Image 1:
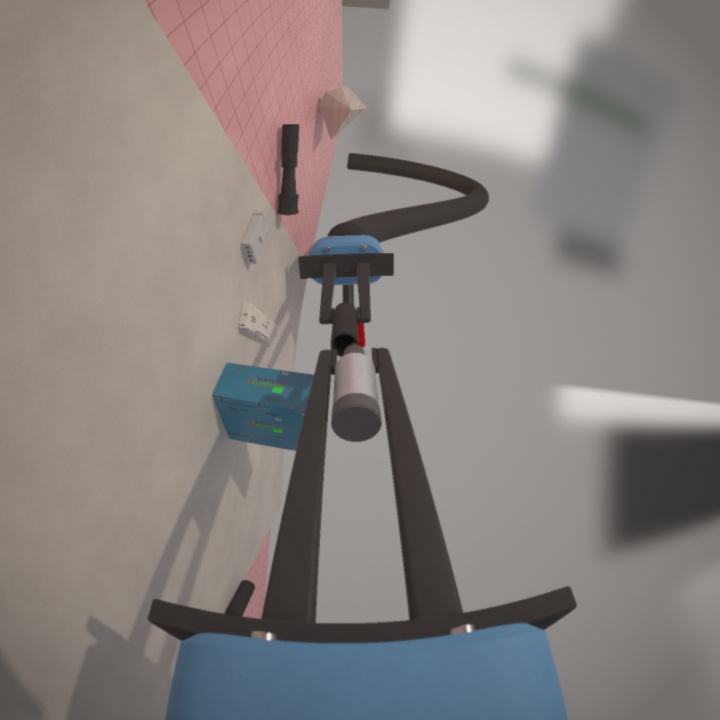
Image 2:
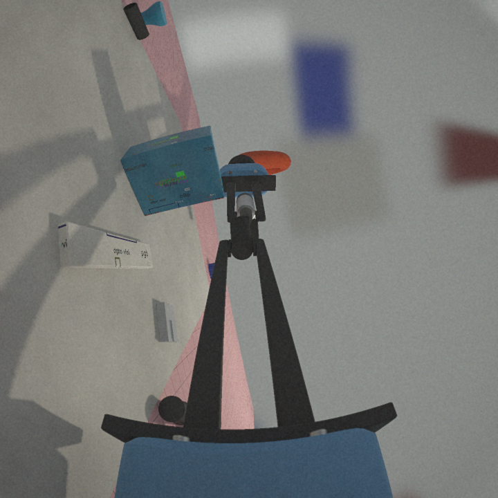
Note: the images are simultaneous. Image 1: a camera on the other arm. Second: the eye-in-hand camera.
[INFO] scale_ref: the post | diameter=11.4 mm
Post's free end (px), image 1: [354, 345]
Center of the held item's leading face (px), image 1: [344, 345]
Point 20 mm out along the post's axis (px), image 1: [353, 328]
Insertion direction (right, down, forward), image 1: [0.01, 0.49, -0.87]
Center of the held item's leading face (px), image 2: [241, 223]
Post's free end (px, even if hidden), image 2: [246, 223]
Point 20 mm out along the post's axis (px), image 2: [247, 234]
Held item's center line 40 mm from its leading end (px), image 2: [241, 246]
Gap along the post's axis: 0.3 mm
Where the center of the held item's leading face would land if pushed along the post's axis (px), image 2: [241, 223]
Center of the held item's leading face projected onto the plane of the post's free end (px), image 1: [344, 345]
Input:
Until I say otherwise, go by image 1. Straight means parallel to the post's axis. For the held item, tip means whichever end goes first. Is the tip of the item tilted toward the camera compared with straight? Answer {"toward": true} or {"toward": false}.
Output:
{"toward": true}
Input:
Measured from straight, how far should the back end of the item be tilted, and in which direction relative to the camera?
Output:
2°, toward the camera
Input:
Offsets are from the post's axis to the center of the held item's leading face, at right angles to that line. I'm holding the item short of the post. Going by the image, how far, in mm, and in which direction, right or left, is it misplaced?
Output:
4.8 mm, left
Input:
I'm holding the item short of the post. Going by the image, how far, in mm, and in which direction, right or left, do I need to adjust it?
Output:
4.8 mm, right
